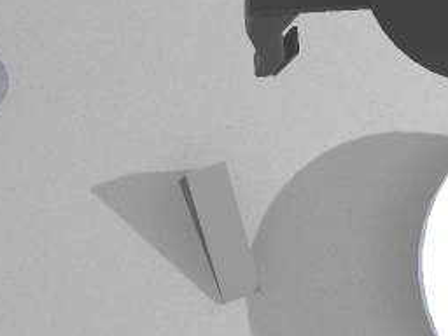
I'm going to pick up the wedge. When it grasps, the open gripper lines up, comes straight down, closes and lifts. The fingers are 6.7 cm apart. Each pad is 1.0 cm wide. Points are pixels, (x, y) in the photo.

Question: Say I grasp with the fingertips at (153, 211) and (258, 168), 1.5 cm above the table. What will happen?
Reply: It's held firmly, and lifts cleanly.
